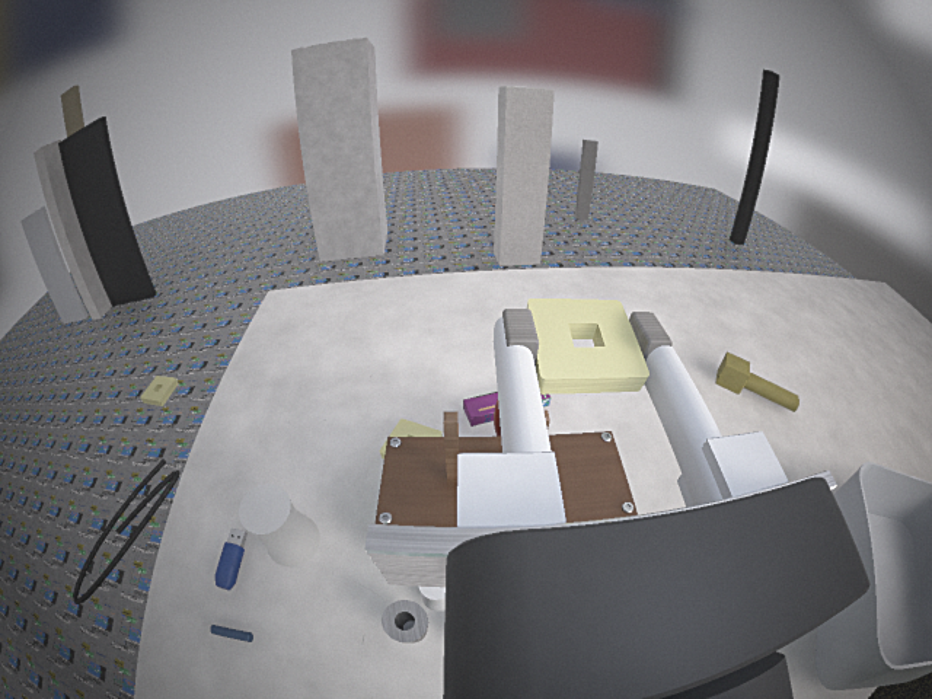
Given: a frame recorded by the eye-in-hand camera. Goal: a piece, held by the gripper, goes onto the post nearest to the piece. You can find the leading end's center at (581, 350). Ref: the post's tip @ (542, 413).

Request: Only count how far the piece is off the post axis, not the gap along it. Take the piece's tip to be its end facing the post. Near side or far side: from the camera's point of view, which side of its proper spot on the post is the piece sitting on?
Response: Near side

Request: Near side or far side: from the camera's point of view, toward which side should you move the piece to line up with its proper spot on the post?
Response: Far side

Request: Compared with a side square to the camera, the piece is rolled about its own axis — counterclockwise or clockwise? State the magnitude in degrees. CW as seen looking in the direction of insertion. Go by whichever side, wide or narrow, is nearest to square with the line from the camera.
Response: counterclockwise, 26°

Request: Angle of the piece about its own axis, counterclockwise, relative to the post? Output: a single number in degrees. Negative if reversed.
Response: -1

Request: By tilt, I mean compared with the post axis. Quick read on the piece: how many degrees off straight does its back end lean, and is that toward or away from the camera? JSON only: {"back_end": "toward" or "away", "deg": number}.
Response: {"back_end": "toward", "deg": 9}

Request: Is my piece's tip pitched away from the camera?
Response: Yes.

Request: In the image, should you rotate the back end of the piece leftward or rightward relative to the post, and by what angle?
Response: Leftward, 3°

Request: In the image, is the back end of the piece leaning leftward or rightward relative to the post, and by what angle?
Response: Rightward, 3°
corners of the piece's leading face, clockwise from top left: (524, 314), (614, 315), (642, 391), (536, 394)
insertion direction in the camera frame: [0.00, 0.78, 0.63]
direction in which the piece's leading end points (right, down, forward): [0.00, 0.66, 0.75]
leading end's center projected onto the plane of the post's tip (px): (560, 430)
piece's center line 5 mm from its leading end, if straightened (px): (584, 339)
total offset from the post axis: 11.8 mm
